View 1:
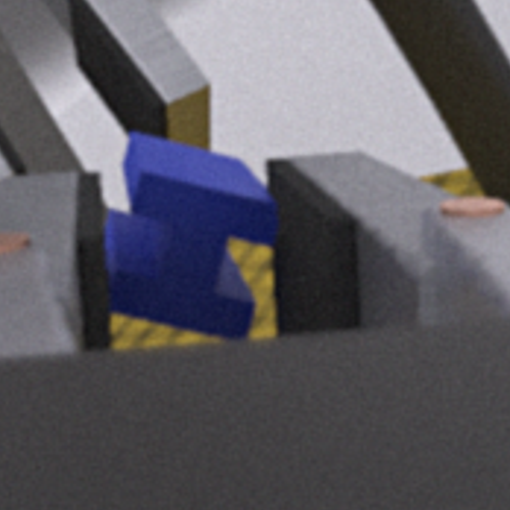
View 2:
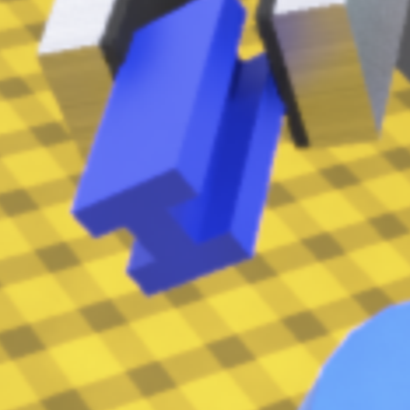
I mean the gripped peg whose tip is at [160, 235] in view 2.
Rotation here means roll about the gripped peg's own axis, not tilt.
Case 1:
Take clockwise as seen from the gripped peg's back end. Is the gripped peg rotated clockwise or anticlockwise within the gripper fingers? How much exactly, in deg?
clockwise, 18°
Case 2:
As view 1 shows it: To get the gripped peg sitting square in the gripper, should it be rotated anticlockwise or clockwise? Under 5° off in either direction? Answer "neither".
anticlockwise
